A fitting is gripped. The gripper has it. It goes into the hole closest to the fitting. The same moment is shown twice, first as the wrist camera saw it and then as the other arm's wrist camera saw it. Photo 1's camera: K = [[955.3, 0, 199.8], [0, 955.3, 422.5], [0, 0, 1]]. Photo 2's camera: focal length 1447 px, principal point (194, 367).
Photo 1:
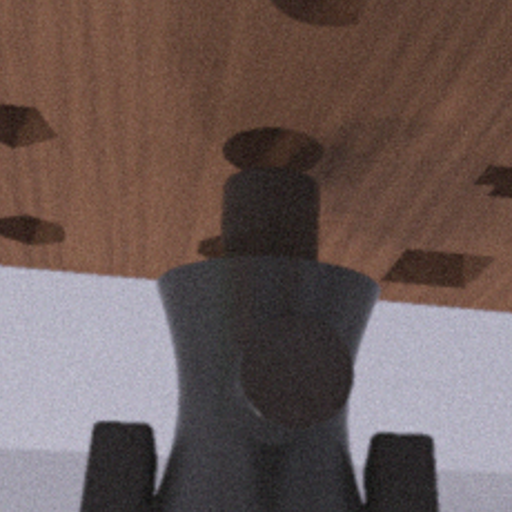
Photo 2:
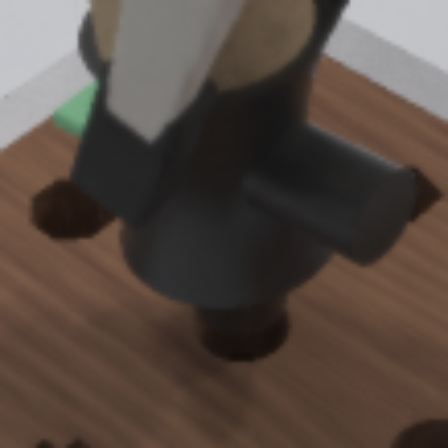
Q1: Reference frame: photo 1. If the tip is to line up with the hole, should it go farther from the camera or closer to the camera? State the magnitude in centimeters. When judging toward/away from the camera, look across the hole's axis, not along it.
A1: closer, 0.01 cm
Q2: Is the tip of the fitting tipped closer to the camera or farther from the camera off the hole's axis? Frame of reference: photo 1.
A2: closer
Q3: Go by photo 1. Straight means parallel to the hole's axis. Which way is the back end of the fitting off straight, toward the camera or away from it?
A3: Away from the camera, by 4°.
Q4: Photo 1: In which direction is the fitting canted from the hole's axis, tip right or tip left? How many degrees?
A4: 0°
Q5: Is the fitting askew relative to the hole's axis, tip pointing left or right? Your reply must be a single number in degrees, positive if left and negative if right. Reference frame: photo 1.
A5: 0
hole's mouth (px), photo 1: (272, 152)
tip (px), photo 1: (271, 185)
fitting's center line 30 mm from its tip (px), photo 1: (260, 457)
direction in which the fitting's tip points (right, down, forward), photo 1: [0.05, -0.99, 0.14]
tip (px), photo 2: (240, 302)
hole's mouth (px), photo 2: (242, 324)
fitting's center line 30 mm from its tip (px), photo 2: (213, 91)
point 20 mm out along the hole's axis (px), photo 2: (237, 200)
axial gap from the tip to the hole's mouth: 0.39 cm
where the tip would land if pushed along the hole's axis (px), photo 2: (241, 324)
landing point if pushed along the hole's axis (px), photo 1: (273, 153)
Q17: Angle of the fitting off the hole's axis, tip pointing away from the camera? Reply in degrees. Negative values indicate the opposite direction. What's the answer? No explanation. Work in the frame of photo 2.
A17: -2
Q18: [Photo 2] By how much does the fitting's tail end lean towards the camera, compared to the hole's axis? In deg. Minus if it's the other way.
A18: -2
